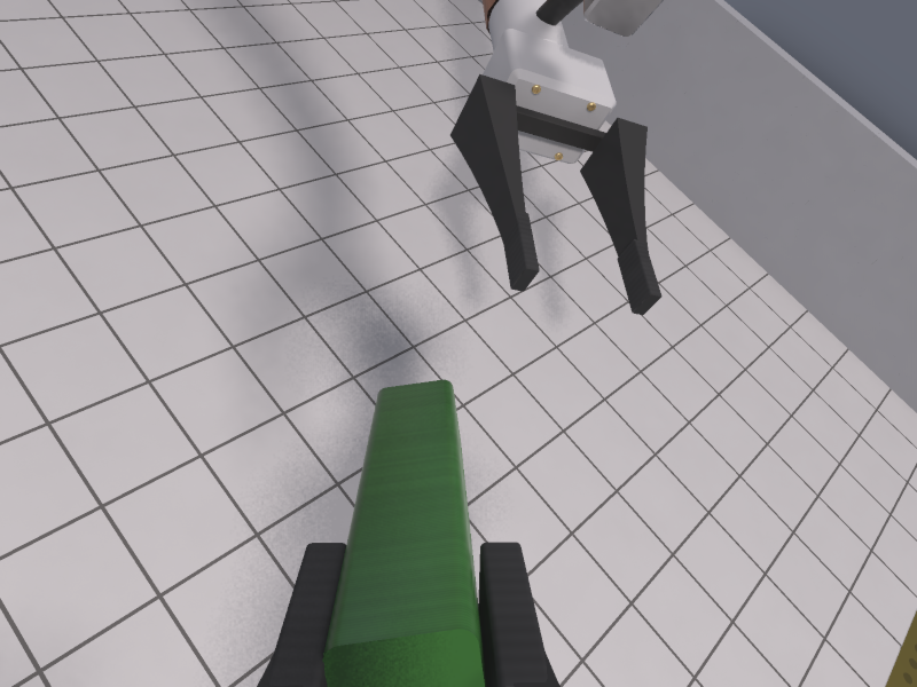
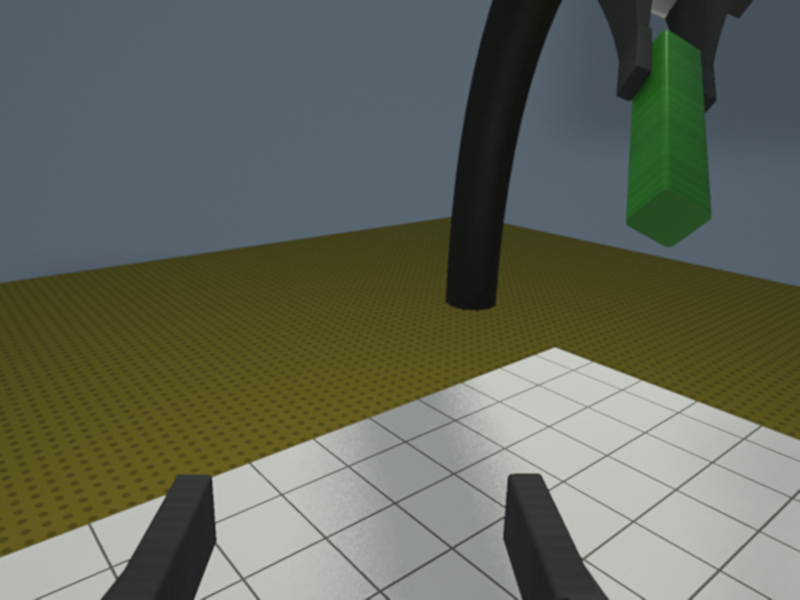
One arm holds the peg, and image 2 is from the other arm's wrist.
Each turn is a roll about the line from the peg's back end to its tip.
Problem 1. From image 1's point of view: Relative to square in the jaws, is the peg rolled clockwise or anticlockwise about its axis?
Anticlockwise

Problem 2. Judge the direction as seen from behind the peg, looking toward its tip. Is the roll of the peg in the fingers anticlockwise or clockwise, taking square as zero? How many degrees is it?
Anticlockwise, 9°

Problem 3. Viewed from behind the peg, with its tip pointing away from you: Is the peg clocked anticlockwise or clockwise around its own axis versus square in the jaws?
Anticlockwise

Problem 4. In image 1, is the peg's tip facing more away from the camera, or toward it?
Away
